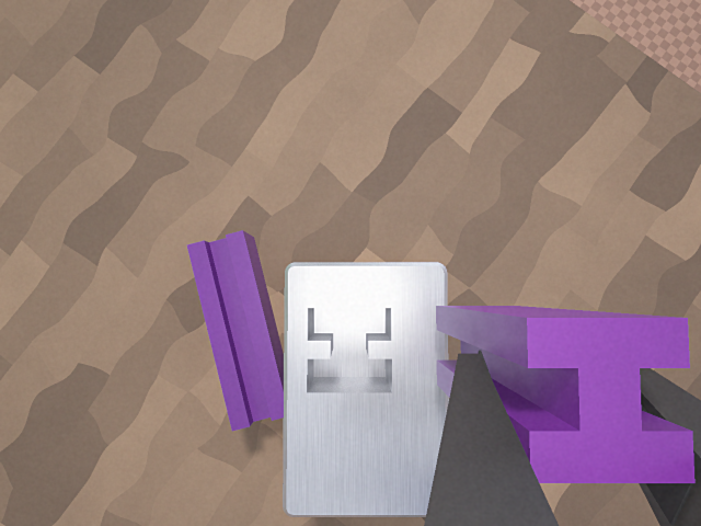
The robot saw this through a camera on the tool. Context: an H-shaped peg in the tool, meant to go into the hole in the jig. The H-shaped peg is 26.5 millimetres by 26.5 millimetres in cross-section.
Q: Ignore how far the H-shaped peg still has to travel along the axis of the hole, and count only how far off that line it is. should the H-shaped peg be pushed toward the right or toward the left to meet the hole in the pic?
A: toward the left
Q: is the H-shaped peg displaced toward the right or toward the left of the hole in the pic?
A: toward the right
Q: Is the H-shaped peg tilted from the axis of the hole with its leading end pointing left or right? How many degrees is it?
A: 0.0°
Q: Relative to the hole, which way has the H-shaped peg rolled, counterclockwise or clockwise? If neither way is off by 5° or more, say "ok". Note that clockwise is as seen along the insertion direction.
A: ok
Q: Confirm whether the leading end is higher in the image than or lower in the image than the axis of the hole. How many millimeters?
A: 2.7 mm higher
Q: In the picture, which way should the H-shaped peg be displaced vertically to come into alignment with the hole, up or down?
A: Down
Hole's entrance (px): (349, 349)
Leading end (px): (475, 344)
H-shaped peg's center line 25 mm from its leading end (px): (497, 353)
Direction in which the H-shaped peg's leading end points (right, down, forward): [0.00, 0.06, 1.00]
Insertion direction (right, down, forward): [0.00, 0.06, 1.00]
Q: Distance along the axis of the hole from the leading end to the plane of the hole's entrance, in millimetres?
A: Can't tell exactly from nearly end-on: roughly 5 to 24 mm. A look from the side would settle it.
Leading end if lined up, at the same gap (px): (349, 352)
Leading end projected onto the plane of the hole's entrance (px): (469, 342)
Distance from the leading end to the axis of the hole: 42.8 mm
